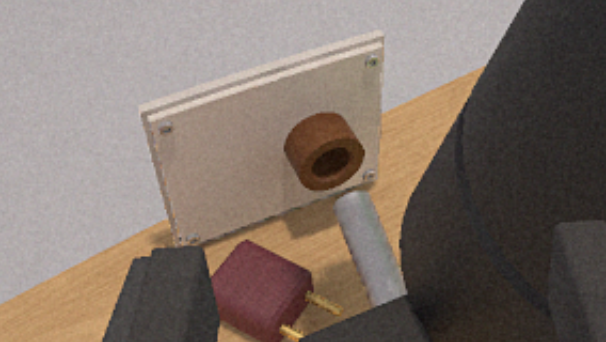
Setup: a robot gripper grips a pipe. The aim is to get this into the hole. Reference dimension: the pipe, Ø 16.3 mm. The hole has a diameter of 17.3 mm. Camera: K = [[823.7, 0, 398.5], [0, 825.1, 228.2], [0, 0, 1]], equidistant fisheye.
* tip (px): x=352, y=202
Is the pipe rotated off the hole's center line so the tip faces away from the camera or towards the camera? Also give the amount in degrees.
6° towards
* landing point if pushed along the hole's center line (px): x=330, y=167
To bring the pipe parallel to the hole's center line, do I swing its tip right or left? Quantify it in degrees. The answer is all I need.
9° left
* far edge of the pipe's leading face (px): x=357, y=210
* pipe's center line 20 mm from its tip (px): x=368, y=244
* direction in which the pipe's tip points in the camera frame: [-0.35, -0.83, 0.43]
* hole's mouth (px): x=332, y=165
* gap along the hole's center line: 21 mm
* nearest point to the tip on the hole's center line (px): x=353, y=200
